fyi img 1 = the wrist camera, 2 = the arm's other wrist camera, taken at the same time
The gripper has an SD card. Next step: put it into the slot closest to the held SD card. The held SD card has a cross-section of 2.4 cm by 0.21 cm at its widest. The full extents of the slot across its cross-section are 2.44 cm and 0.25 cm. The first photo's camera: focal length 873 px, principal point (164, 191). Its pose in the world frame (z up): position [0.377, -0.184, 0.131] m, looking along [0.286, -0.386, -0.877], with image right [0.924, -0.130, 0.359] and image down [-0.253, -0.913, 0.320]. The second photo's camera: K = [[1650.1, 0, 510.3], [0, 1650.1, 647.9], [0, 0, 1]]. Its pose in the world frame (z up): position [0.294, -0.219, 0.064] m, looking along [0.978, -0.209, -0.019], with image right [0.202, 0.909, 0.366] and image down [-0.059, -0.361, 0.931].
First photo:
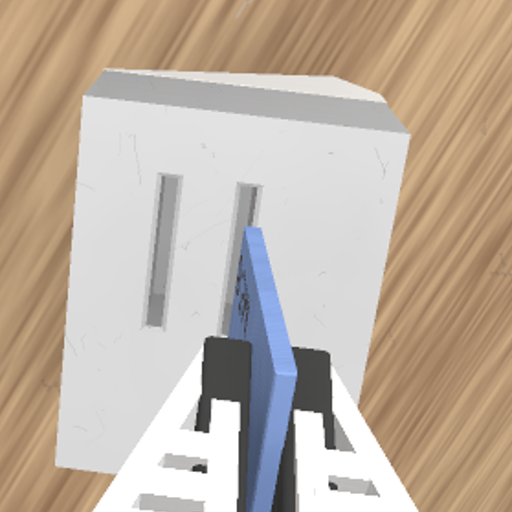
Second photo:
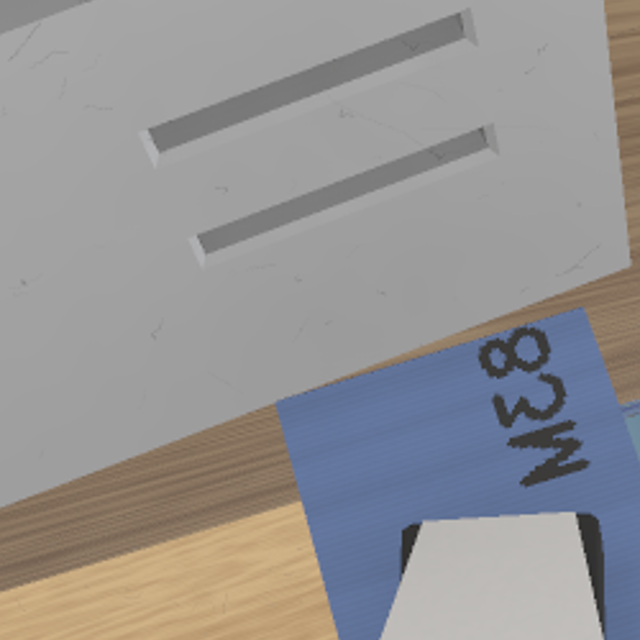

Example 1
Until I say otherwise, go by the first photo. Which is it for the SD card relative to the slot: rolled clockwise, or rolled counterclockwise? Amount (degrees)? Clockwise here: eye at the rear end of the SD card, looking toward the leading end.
0 degrees
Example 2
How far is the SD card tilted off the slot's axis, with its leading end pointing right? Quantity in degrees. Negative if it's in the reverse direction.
-4
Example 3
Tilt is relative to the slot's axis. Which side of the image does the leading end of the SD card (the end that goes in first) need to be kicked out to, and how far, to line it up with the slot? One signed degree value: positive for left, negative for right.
-4°
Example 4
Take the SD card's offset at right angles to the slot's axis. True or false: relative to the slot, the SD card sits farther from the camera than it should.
False
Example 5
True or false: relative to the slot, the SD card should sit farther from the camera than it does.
True
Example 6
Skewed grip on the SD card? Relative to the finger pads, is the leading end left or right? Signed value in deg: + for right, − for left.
-5
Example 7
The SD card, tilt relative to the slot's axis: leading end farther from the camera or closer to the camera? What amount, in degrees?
5 degrees closer
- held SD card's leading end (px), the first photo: (239, 309)
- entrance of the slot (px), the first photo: (238, 265)
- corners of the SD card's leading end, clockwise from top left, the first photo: (244, 225), (260, 226), (235, 387), (220, 385)
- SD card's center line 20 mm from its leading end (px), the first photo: (255, 402)
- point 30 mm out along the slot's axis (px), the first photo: (239, 361)
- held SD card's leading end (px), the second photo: (430, 359)
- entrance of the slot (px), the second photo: (346, 196)
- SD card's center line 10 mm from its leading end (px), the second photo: (466, 473)
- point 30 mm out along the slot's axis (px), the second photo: (471, 491)
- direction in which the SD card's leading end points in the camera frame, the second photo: [-0.28, -0.89, 0.37]
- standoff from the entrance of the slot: 17.9 mm
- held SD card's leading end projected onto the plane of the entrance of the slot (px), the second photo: (358, 191)
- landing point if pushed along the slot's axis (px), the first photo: (239, 258)
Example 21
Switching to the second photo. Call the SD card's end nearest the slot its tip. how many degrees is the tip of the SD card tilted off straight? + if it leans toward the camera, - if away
+5°
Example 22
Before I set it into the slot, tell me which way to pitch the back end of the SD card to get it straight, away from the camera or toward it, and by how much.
Toward the camera by 5°
